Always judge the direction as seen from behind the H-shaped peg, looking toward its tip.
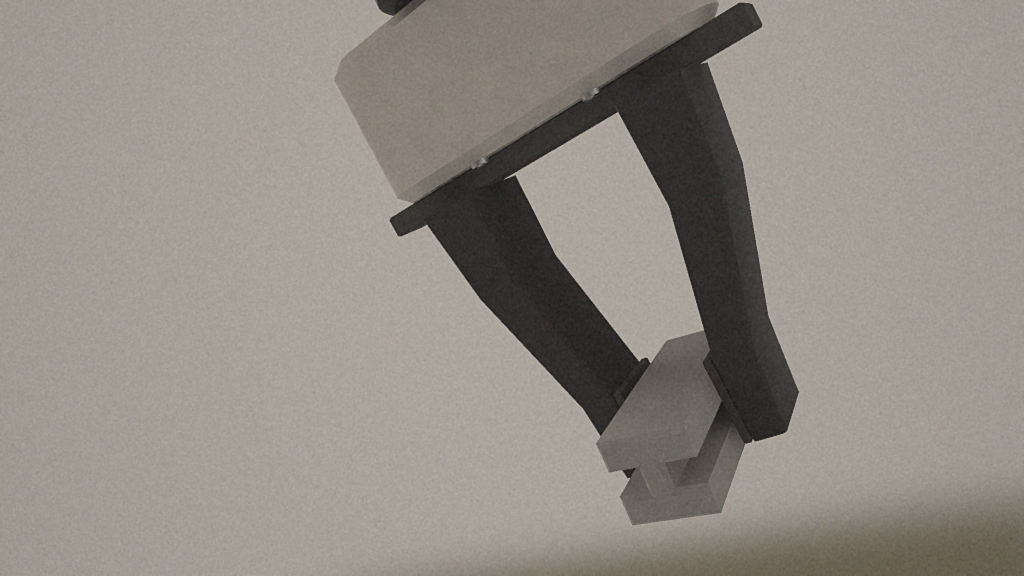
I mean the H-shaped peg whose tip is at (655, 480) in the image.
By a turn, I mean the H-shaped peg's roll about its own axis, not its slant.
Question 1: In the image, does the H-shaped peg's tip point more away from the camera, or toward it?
toward

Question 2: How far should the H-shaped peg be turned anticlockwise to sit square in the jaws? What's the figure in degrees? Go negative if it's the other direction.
-6

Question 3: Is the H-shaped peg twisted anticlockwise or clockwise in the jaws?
anticlockwise
